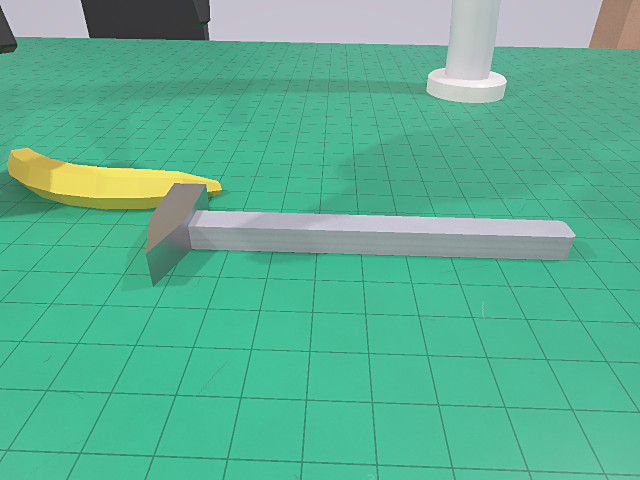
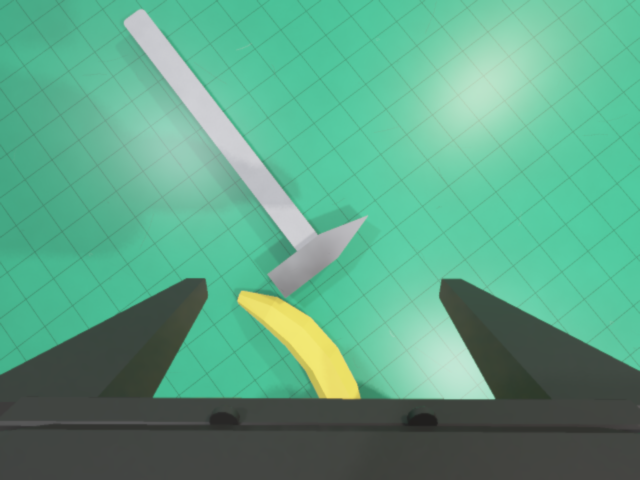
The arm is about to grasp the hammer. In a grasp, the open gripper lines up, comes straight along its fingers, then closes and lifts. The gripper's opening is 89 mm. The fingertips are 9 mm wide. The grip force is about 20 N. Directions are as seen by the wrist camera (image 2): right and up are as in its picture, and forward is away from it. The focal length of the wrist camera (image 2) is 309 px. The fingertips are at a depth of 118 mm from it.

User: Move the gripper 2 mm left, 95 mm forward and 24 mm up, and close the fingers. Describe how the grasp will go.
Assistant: It slips out of the fingers as they lift.
